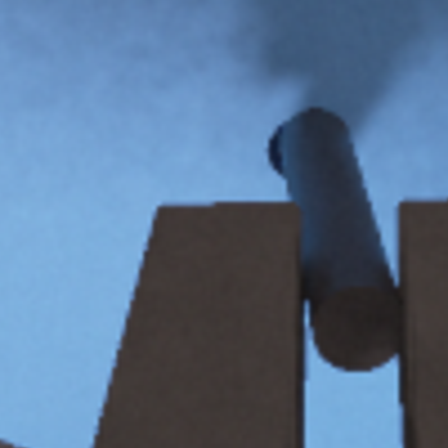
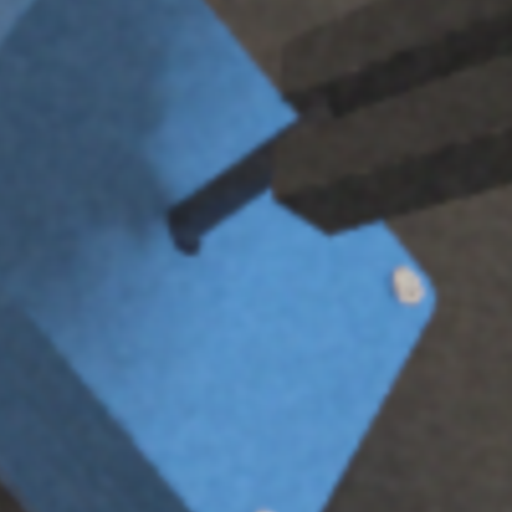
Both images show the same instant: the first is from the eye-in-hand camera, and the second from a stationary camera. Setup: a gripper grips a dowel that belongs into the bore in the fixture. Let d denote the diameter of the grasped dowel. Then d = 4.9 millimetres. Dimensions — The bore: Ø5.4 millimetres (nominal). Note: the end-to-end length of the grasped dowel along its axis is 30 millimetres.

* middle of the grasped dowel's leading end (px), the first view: [315, 141]
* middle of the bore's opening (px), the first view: [306, 151]
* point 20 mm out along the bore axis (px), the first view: [304, 306]
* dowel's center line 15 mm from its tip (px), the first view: [334, 222]
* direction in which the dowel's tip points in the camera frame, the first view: [-0.07, -0.37, 0.93]
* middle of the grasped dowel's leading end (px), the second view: [182, 224]
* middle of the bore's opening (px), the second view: [185, 234]
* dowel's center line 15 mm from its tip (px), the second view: [263, 167]
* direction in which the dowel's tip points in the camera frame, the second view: [-0.58, 0.48, 0.66]
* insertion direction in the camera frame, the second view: [-0.67, 0.37, 0.64]
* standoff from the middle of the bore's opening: 0.5 mm
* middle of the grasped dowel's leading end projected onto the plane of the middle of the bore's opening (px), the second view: [179, 226]
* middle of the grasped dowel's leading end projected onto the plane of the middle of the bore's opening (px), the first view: [315, 138]
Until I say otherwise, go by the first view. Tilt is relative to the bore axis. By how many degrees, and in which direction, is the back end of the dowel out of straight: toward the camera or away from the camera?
7°, toward the camera
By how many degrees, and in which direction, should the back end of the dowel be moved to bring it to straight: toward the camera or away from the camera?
7°, away from the camera
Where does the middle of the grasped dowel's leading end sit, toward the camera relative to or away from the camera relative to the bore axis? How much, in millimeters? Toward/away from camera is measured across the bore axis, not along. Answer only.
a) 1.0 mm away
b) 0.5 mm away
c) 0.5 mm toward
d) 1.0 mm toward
d
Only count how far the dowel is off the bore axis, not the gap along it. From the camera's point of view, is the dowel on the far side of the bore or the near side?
The near side
